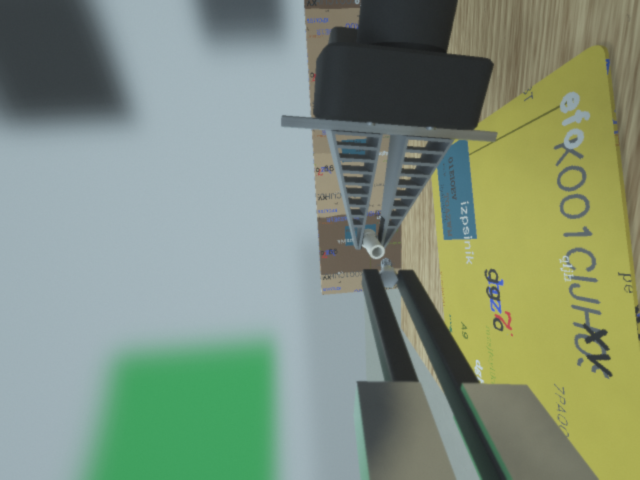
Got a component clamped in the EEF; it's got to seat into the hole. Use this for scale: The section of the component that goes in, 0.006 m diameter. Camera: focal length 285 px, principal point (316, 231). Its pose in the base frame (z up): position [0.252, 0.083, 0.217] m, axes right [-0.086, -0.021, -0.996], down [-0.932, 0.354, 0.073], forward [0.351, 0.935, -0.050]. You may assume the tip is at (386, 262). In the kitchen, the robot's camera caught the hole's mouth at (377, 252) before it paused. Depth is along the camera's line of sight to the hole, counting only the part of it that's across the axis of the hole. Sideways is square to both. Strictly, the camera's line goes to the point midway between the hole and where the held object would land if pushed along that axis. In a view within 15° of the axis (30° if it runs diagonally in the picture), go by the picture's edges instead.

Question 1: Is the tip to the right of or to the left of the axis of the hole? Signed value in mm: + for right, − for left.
1.0
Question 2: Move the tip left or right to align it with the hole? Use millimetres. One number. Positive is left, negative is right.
1.0
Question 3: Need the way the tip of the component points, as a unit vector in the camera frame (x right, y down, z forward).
[0.19, -0.18, 0.96]
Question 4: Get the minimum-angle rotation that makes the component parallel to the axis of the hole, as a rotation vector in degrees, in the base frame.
[12, -11, -13]
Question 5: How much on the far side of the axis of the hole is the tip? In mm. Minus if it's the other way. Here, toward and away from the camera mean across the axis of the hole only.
-1.3
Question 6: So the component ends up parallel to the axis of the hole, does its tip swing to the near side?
yes
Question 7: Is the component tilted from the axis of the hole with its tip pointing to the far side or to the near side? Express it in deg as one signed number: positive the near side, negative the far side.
-20
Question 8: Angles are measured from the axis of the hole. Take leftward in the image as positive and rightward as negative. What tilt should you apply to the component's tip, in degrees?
7°
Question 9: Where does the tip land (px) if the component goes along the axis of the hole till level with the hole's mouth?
(377, 249)
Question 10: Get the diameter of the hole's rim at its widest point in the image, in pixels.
11 px
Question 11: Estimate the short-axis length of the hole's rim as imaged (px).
9 px
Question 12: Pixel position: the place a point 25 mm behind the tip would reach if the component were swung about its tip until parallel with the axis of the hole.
(401, 285)
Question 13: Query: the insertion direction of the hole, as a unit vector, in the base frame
[0.69, 0.72, 0.03]
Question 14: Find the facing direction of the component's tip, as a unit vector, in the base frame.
[0.49, 0.83, -0.26]
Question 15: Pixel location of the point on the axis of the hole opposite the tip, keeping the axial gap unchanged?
(385, 265)
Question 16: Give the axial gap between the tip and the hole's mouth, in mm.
17.2 mm
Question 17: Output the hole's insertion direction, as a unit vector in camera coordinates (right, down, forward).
[-0.11, -0.39, 0.92]
